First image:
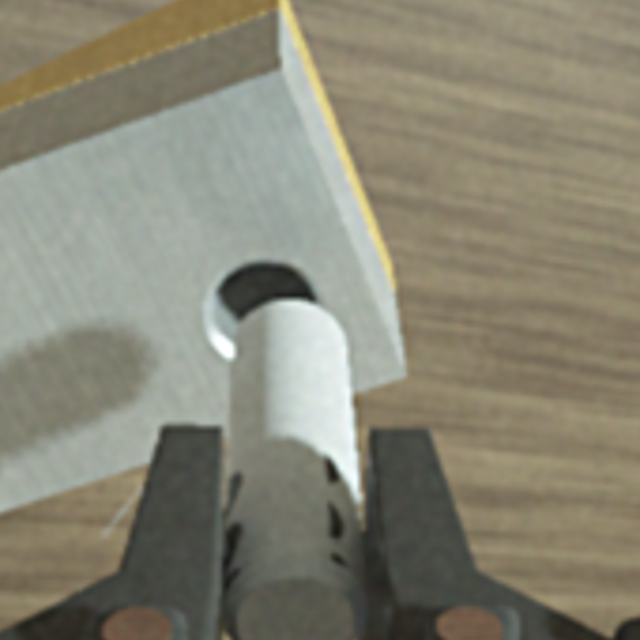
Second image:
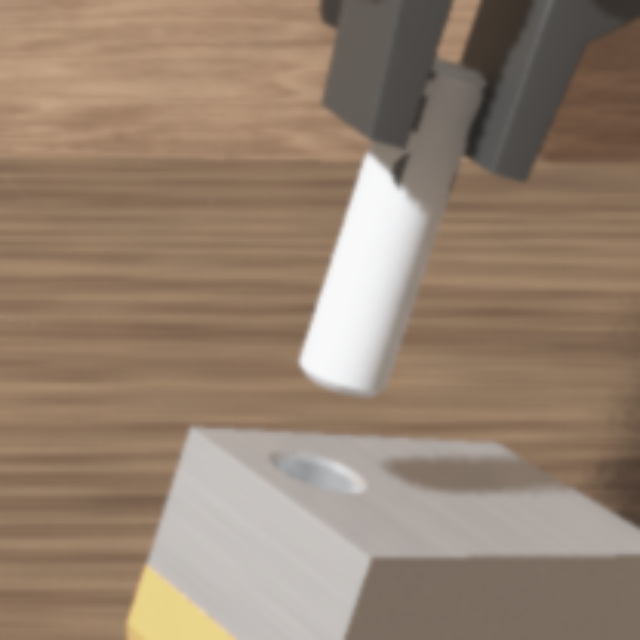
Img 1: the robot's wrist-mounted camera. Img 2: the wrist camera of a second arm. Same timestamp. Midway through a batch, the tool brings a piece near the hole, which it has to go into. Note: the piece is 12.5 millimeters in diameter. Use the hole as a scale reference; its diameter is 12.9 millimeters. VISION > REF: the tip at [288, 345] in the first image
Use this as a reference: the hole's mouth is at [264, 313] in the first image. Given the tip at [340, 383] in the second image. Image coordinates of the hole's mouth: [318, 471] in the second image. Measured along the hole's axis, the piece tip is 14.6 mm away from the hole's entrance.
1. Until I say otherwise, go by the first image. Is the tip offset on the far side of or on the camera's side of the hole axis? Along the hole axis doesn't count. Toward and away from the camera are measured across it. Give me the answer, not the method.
camera's side

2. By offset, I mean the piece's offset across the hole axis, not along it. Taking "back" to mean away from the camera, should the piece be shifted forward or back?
back
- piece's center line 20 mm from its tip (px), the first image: [290, 444]
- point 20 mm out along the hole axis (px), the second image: [360, 342]
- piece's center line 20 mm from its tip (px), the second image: [383, 249]
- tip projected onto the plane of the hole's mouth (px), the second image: [308, 478]
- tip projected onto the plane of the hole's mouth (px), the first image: [287, 284]
